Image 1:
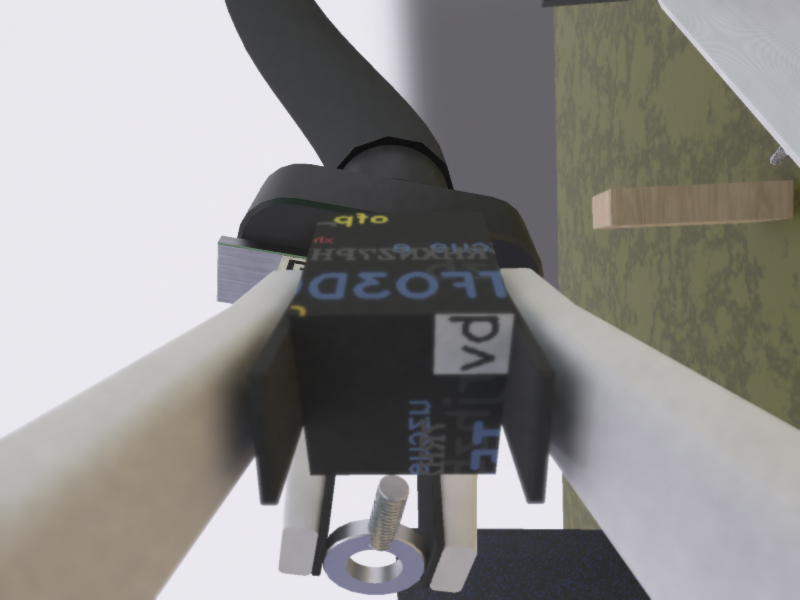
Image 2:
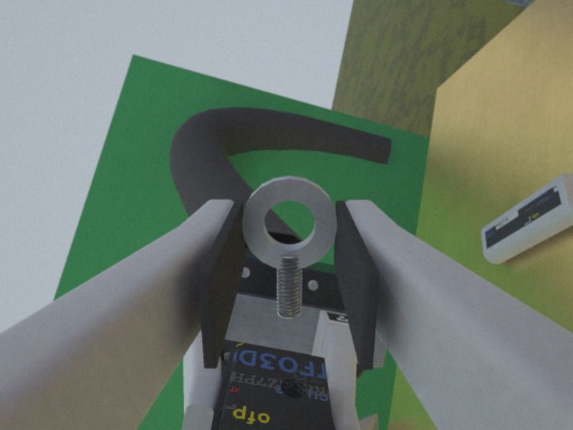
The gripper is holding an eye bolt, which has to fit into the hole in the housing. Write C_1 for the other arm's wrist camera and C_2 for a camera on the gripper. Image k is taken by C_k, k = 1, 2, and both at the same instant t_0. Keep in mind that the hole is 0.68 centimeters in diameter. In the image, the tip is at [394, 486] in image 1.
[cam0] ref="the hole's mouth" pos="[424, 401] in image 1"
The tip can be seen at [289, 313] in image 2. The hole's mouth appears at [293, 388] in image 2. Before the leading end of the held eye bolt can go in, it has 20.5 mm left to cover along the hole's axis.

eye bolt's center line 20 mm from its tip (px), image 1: [376, 551]
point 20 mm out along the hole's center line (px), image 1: [422, 484]
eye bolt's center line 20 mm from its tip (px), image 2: [289, 234]
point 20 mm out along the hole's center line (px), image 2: [310, 319]
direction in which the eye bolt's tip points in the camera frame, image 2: [0.00, 0.96, 0.29]
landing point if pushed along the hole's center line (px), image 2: [273, 384]
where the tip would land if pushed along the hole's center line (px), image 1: [392, 402]

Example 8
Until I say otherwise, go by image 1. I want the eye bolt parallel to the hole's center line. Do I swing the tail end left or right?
right

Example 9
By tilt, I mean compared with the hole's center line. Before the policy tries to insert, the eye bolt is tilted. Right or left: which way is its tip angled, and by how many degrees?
Right, 11.2 degrees

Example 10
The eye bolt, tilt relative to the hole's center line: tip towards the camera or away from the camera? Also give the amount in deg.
1.2 degrees towards

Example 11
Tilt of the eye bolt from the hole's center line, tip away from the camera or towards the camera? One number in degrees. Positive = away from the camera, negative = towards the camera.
-1.2

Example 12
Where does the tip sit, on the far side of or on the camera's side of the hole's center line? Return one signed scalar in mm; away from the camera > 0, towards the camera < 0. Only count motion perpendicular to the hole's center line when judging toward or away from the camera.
0

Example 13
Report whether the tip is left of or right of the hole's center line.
left

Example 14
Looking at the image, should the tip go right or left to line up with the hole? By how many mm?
5 mm right
